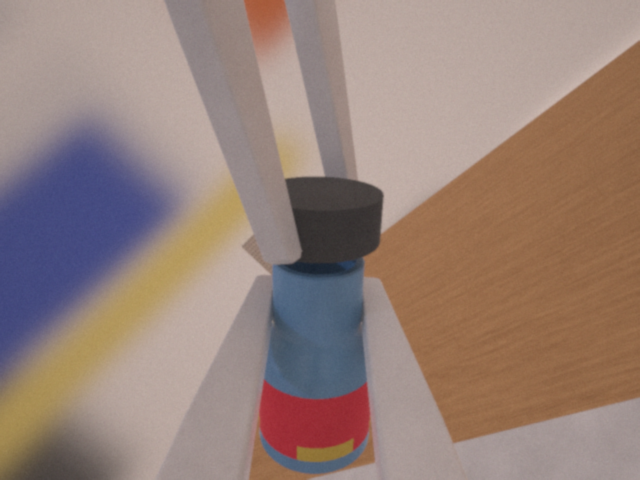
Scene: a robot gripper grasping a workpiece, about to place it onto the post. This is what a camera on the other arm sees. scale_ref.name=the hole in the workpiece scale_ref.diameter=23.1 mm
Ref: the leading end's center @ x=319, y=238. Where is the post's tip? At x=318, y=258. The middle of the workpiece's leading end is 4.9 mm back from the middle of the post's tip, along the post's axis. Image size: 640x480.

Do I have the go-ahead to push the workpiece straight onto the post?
Yes. It's lined up and straight, so push it straight on.
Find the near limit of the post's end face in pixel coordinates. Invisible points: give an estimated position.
x=318, y=277
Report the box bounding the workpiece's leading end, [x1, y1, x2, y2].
[258, 219, 379, 263]
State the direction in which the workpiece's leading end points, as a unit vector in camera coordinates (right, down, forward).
[-0.02, 0.93, 0.37]
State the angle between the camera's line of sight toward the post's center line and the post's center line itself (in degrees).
66°
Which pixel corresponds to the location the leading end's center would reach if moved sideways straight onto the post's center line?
x=319, y=238
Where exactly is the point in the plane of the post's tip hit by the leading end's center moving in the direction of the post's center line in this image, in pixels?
x=318, y=258
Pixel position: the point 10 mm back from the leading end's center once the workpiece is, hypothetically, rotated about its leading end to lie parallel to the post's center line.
x=320, y=196
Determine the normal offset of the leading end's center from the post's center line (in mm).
0 mm
